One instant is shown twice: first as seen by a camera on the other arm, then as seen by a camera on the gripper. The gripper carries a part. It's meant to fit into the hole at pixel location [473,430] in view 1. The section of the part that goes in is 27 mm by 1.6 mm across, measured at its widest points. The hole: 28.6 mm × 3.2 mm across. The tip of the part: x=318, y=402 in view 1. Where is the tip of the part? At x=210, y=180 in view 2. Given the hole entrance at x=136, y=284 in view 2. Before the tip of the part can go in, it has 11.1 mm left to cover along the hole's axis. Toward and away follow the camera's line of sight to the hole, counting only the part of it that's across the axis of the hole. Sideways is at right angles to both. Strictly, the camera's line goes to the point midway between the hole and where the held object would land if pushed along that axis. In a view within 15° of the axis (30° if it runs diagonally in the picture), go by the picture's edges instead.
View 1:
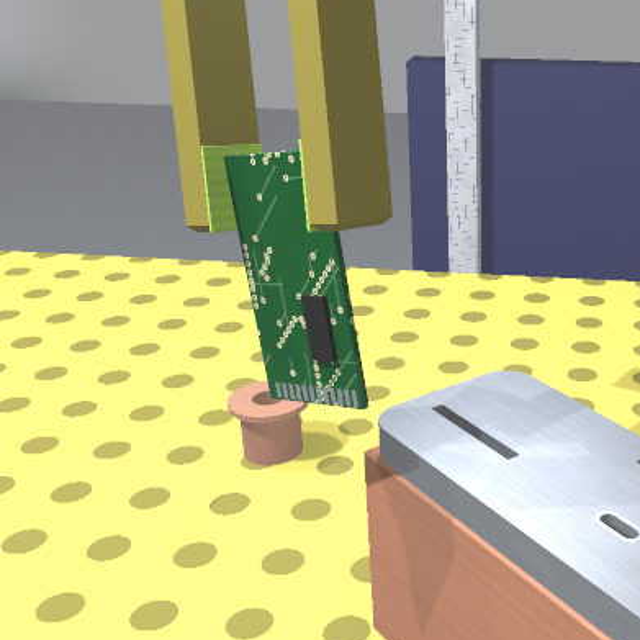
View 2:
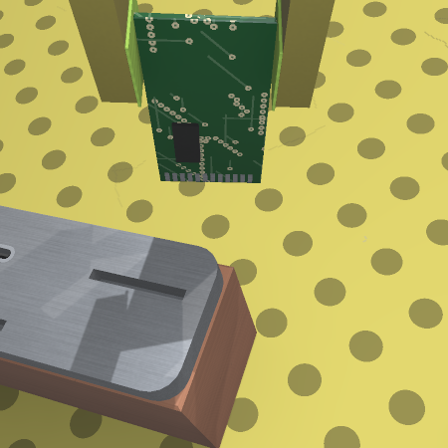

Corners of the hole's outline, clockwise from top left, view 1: x=430, y=408, x=442, y=404, x=520, y=454, x=508, y=459
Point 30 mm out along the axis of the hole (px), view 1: x=472, y=304
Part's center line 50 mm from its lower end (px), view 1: x=274, y=164
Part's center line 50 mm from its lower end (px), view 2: x=206, y=27
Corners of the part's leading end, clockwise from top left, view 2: x=161, y=176, x=260, y=178, x=260, y=183, x=160, y=181
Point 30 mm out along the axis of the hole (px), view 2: x=94, y=223
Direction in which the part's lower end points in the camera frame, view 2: [-0.06, 0.45, 0.89]
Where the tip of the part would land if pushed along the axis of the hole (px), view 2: x=218, y=203
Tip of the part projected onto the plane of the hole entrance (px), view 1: x=321, y=449

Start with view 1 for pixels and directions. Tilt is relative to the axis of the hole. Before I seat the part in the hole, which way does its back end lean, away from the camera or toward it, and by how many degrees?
Away from the camera, by 9 degrees.

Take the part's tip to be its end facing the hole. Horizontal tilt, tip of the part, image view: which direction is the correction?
Left

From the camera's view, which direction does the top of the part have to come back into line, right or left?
Right

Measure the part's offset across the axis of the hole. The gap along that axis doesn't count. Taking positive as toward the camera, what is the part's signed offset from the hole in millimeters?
+4 mm

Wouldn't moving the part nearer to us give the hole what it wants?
No

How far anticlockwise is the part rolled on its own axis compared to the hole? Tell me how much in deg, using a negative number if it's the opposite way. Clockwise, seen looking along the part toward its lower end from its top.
18

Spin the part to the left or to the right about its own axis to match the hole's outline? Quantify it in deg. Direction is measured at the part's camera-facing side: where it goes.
Left, 18°

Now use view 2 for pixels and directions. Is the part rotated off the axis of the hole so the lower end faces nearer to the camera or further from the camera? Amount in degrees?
Further, 7°

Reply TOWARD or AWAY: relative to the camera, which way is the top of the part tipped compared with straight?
TOWARD
